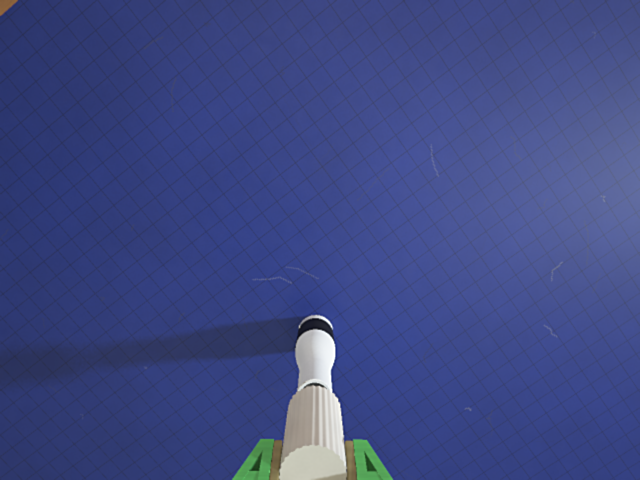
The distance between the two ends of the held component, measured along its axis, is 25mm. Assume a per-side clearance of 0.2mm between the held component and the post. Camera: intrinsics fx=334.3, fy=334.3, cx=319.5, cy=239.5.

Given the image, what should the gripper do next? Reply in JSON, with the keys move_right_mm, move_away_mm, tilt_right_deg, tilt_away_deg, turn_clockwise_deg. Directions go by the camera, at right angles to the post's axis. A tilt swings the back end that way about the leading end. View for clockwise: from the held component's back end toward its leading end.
{"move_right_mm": 0.0, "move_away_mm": 0.0, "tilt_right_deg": 0, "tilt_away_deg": 0, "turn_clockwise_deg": 0}
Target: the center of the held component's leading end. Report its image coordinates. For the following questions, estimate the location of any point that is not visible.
x=314, y=410
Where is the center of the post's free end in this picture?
x=314, y=395
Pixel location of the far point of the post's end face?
x=314, y=412
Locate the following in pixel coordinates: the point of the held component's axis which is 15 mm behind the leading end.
x=313, y=444
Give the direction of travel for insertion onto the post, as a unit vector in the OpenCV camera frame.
[-0.01, -0.13, 0.99]
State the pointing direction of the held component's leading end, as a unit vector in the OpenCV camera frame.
[-0.01, -0.13, 0.99]
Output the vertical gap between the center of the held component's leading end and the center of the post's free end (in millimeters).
7.5
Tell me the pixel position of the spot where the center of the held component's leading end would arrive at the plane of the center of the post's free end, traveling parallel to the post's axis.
x=314, y=396
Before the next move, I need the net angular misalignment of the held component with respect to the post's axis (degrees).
0
